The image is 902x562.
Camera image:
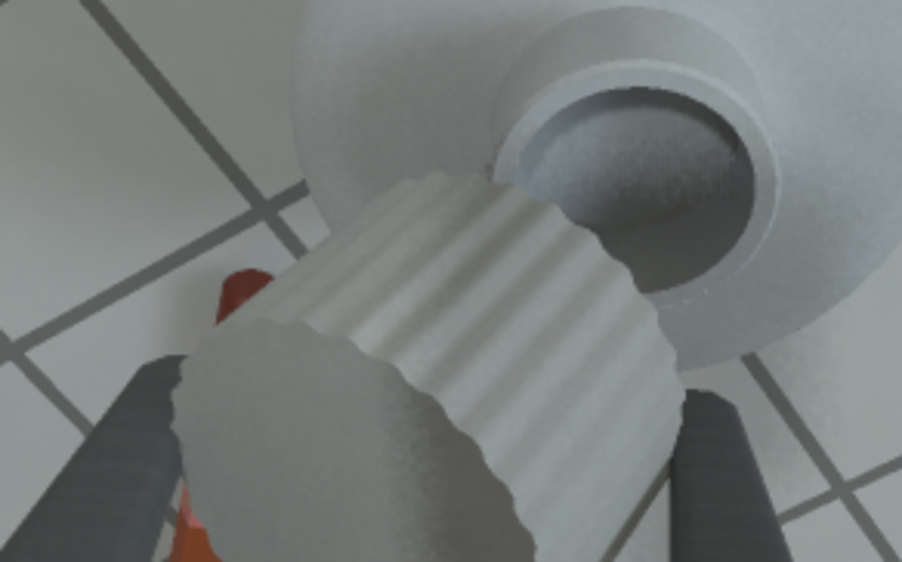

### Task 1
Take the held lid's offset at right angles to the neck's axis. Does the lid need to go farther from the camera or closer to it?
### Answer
Closer to the camera, by 7 mm.
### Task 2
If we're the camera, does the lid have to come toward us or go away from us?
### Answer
toward us
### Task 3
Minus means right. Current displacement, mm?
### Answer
14 mm
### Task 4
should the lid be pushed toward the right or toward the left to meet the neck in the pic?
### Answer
toward the right
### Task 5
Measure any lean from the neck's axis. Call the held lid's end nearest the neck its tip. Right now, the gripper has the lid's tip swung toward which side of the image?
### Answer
Right
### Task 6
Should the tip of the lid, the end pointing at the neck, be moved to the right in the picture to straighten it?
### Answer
No
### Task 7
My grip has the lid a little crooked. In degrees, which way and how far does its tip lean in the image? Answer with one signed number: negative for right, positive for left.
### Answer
-30°
